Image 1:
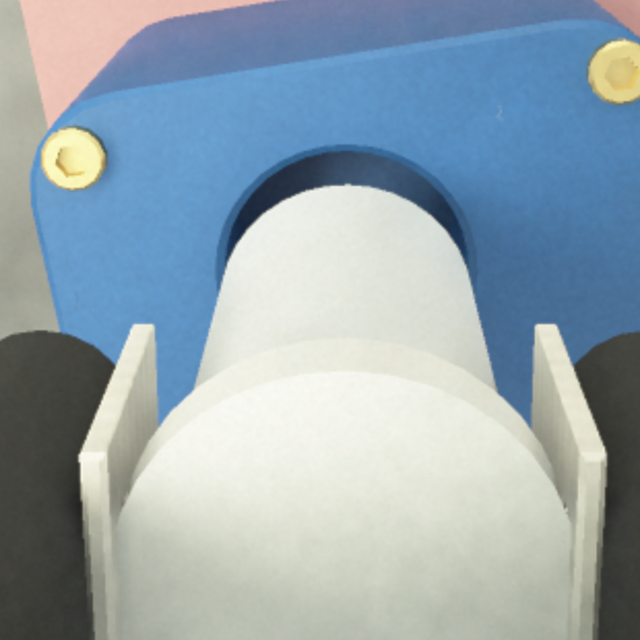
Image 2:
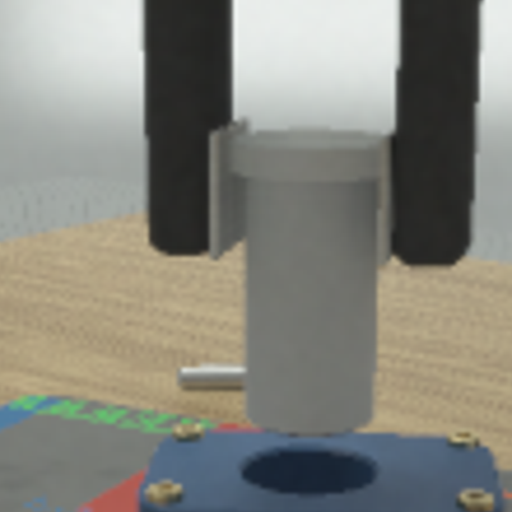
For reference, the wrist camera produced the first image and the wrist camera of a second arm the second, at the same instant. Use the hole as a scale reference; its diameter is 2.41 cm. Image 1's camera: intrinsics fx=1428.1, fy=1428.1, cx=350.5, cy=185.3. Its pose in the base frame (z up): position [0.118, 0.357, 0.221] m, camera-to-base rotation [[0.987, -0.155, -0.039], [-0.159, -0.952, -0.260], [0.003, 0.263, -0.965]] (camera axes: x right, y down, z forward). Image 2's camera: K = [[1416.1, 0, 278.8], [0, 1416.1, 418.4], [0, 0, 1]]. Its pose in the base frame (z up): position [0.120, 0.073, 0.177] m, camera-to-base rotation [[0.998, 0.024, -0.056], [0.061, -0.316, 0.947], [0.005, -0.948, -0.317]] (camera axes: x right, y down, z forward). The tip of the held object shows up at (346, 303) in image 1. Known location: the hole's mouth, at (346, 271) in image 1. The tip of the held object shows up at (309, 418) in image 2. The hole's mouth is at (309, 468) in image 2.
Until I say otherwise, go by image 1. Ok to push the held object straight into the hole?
Yes. It's lined up and straight, so push it straight in.
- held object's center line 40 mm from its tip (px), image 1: (344, 513)
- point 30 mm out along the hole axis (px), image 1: (346, 395)
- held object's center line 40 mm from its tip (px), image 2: (312, 194)
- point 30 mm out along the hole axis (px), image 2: (311, 306)
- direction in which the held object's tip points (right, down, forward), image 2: [0.00, 0.95, 0.32]
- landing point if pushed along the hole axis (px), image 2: (309, 468)
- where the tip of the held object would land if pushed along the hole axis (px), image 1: (346, 270)
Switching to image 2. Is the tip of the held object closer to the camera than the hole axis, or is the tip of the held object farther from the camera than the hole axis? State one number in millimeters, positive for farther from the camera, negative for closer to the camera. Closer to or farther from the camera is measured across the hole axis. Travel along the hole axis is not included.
0
